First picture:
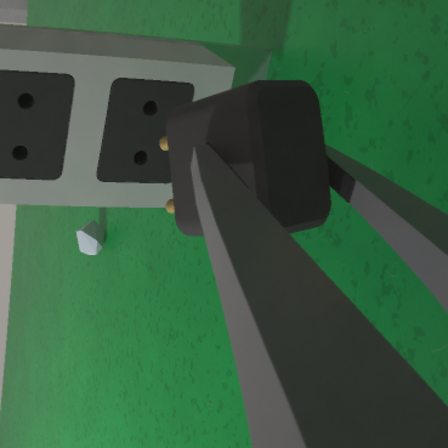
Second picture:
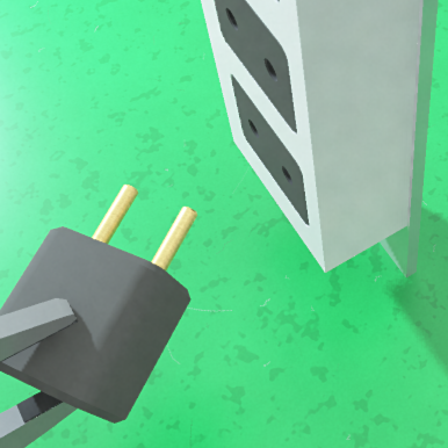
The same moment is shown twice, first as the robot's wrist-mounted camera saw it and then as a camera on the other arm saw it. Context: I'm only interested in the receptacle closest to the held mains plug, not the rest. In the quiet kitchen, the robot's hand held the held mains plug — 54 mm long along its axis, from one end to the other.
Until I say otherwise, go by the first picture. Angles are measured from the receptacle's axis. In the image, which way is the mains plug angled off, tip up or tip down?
Tip down
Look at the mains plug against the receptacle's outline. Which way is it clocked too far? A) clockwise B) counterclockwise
B
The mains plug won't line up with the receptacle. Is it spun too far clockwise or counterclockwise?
It's spun 3.9° too far counterclockwise.
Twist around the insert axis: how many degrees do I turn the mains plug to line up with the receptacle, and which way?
3.9°, clockwise
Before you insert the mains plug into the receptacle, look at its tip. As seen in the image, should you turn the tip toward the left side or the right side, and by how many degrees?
The right side, 12.9 degrees
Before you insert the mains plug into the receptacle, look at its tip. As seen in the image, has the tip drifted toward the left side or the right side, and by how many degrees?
The left side, 12.9 degrees
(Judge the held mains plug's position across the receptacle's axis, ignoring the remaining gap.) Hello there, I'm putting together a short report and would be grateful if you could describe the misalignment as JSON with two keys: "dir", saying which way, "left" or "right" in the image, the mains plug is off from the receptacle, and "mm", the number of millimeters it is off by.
{"dir": "left", "mm": 3.4}
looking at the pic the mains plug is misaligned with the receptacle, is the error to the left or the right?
to the left
